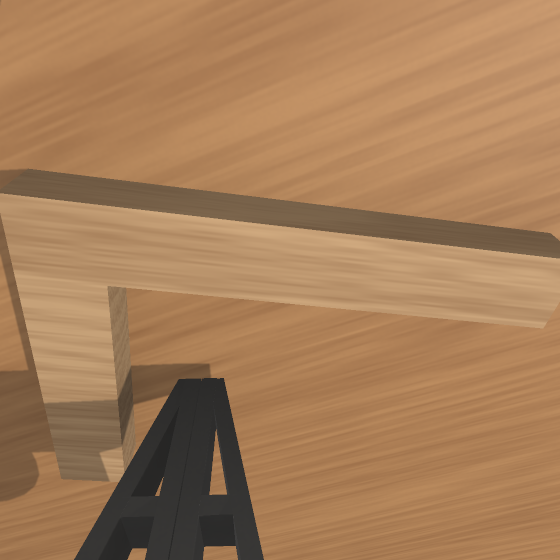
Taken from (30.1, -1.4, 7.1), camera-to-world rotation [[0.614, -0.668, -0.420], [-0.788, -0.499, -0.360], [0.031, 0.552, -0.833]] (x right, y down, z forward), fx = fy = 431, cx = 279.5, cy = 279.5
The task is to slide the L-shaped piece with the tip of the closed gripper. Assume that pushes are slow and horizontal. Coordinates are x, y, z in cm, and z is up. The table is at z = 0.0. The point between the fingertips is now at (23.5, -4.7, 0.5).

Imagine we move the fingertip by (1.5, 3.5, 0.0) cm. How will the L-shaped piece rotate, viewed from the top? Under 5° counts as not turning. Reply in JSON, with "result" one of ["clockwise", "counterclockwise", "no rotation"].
{"result": "clockwise"}
